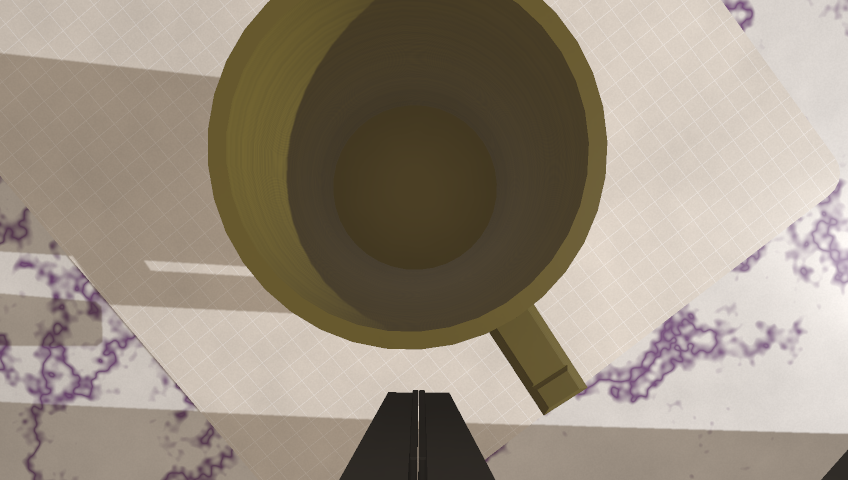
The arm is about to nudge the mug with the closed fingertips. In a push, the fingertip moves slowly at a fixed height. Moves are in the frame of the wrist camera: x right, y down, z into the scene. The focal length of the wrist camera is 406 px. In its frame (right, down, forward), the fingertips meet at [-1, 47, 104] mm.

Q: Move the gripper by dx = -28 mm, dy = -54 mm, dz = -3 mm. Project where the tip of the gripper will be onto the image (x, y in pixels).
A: [305, 211]

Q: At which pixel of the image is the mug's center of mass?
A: [424, 196]

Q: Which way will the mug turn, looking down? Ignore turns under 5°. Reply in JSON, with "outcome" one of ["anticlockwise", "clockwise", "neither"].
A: {"outcome": "clockwise"}
